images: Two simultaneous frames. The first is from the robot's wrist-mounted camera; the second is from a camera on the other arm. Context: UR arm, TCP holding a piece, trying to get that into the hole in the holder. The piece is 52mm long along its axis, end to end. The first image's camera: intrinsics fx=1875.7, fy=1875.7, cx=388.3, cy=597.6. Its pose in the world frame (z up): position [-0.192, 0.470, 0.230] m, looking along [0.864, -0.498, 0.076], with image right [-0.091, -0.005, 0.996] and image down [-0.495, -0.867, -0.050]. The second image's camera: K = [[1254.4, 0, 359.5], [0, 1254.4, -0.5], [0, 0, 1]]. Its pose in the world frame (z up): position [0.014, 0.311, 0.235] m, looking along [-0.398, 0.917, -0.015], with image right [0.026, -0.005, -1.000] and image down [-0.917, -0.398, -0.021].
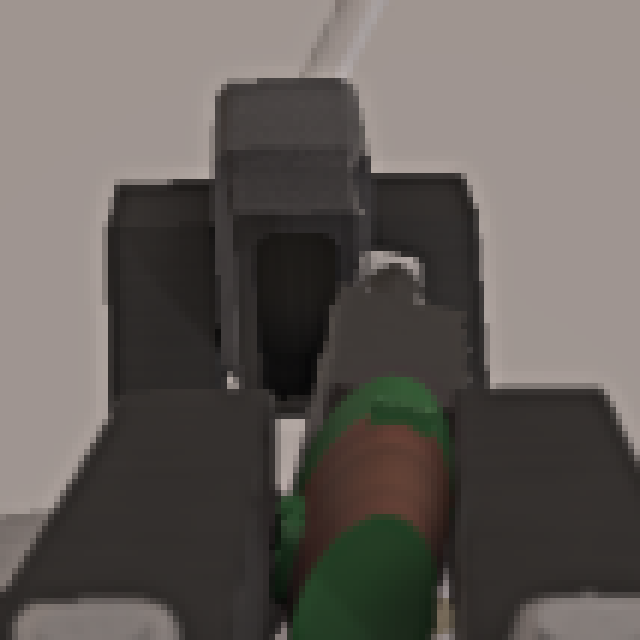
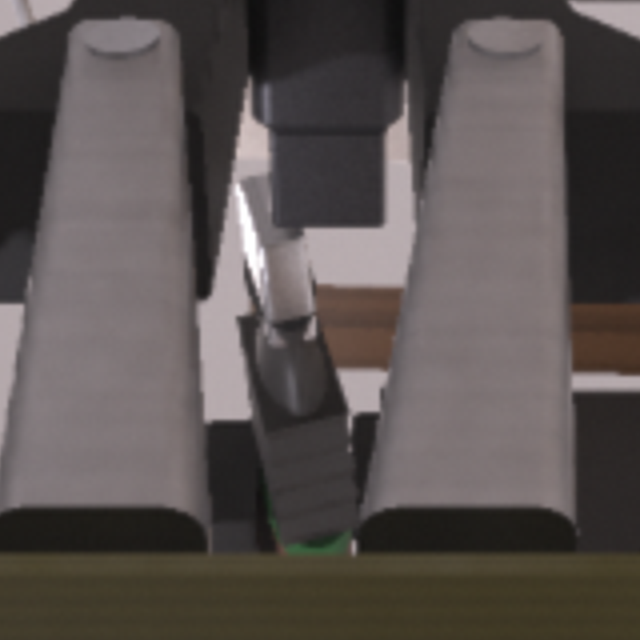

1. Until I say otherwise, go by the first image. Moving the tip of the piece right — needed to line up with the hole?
No
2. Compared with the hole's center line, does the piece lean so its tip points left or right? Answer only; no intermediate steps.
Right
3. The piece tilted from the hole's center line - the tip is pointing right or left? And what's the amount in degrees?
Right, 4°
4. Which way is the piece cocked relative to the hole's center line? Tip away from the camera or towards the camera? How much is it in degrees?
Away, 4°
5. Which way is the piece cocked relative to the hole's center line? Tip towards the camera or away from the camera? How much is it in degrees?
Away, 4°
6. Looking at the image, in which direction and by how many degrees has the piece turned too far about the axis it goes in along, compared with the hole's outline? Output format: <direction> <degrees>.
clockwise 14
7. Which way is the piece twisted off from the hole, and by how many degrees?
Clockwise, 14°
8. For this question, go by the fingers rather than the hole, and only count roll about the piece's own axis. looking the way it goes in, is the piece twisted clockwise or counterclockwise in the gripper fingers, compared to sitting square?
clockwise
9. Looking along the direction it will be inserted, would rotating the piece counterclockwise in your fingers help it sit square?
Yes
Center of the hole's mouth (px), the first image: (298, 317)
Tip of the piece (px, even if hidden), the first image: (375, 327)
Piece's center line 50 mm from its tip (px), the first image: (362, 618)
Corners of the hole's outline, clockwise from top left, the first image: (252, 234), (337, 231), (341, 397), (260, 400)
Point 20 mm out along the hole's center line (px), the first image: (305, 421)
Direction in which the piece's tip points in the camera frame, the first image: [0.01, -0.45, 0.89]
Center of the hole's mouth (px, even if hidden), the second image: (330, 178)
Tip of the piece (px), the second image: (270, 207)
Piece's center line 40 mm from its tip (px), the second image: (307, 497)
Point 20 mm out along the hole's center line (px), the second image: (332, 345)
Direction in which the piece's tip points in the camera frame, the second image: [-0.07, -0.89, -0.45]
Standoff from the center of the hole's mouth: 3.5 mm
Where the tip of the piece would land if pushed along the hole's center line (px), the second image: (269, 176)
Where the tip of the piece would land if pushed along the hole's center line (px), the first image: (372, 310)
